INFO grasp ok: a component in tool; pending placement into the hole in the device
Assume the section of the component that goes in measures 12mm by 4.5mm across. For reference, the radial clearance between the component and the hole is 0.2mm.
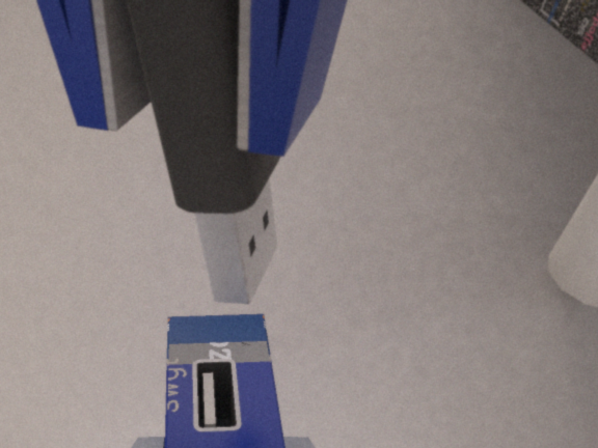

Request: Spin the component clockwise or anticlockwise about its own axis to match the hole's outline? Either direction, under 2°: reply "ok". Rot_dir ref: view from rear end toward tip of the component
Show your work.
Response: Across its tip, its midline runs from [229, 272] to [265, 274]
Matched to the hole, that would run from [228, 276] to [265, 270]
So it's rolled about 22° clockwise
Answer: anticlockwise

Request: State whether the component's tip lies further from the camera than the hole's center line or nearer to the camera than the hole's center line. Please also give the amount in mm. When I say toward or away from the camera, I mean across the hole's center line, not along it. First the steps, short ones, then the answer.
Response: Tip at [247, 273], hole at [215, 393]
Gap along the axis ≈ 16.9 mm
Pushed straight in, it lands at [243, 375]
Its miss has a component of 18.0 px further from the camera
Scale that way ≈ 5.13 px/mm
Offset = 18.0 / 5.13 = 3.5 mm
Answer: further, 3.5 mm

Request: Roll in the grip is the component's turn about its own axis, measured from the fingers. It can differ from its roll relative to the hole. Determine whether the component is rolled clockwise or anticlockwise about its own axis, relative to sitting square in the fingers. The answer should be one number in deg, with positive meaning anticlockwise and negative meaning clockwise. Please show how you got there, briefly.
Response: Across its tip, its midline runs from [229, 272] to [265, 274]
Square in the fingers, that would run from [229, 272] to [265, 274]
So it's rolled about 0°
Answer: 0

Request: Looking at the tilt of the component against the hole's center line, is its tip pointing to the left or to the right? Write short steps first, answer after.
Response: Tip at [247, 273]
20 mm back along its center line: [218, 104]
If it were straight, that would be at [252, 101]
The difference has a component of 34.0 px to the left
At about 10.26 px/mm, that's 34.0 / 10.26 = 3.3 mm
Its rear end leans asin(3.3 / 20) = 9° that way, so its tip points to the right
Answer: right

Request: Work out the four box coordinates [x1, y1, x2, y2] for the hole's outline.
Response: [196, 361, 236, 428]
